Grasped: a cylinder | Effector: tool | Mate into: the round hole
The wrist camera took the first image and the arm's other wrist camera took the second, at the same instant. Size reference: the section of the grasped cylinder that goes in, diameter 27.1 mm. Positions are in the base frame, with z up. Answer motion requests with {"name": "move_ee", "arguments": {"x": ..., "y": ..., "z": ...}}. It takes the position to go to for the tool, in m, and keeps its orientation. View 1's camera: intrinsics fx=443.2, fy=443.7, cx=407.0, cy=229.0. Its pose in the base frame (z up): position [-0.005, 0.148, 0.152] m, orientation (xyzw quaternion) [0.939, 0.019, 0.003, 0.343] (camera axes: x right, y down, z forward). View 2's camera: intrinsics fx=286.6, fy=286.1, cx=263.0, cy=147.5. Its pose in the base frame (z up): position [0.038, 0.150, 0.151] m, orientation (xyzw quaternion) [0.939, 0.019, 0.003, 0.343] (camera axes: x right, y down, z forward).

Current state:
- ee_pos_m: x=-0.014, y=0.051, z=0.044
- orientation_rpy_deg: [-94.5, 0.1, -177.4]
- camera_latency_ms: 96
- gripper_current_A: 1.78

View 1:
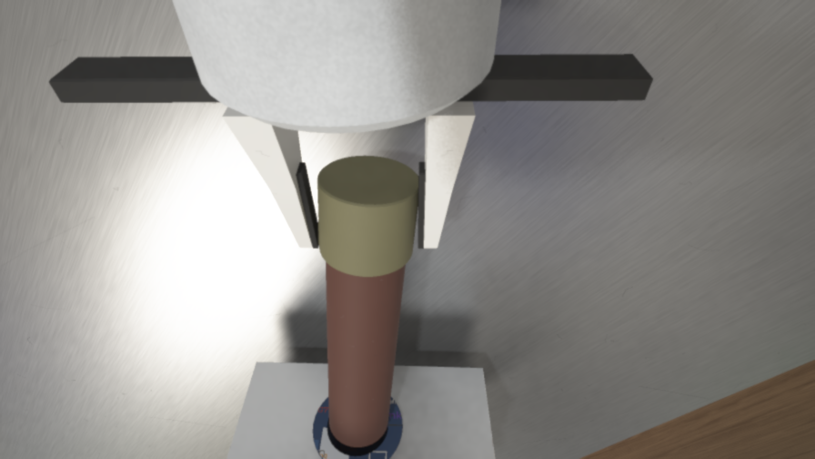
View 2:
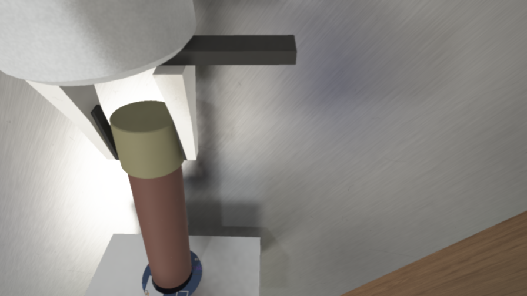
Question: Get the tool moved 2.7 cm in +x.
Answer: {"name": "move_ee", "arguments": {"x": 0.013, "y": 0.051, "z": 0.044}}
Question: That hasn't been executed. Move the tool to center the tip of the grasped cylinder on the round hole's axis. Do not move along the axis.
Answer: {"name": "move_ee", "arguments": {"x": -0.014, "y": 0.051, "z": 0.044}}
